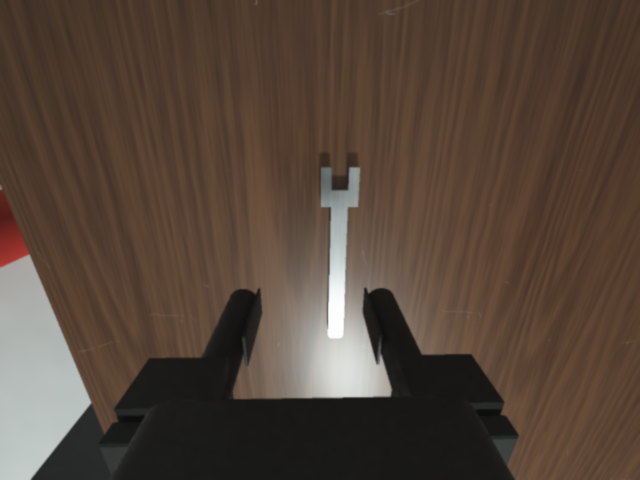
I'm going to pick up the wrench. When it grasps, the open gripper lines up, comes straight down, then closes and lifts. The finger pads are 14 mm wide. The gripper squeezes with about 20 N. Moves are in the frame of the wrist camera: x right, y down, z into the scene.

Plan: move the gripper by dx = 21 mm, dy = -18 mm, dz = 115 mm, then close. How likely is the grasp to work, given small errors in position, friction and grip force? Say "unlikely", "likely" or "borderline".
likely

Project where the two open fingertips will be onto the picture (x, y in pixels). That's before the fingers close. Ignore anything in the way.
(313, 251) and (367, 251)

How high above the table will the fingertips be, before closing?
3 mm

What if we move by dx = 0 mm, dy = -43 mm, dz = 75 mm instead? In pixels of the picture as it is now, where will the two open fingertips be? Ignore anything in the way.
(282, 219) and (347, 219)

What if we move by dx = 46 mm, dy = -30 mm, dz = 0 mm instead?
(360, 235) and (461, 235)

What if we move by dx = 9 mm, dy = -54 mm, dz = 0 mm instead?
(280, 183) and (382, 183)

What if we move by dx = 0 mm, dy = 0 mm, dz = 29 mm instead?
(272, 289) and (355, 289)

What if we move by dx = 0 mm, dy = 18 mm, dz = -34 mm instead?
(240, 376) and (378, 374)

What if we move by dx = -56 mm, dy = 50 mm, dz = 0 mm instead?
(139, 408) and (242, 406)

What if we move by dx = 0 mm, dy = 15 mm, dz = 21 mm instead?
(269, 320) and (357, 319)

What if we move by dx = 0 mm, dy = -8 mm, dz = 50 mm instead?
(277, 271) and (351, 271)
